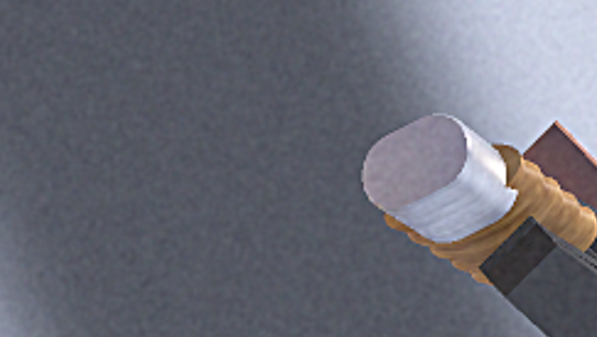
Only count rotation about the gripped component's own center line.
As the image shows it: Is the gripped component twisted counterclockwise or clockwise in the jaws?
Clockwise
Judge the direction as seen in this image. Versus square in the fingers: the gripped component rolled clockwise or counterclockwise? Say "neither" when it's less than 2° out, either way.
Clockwise
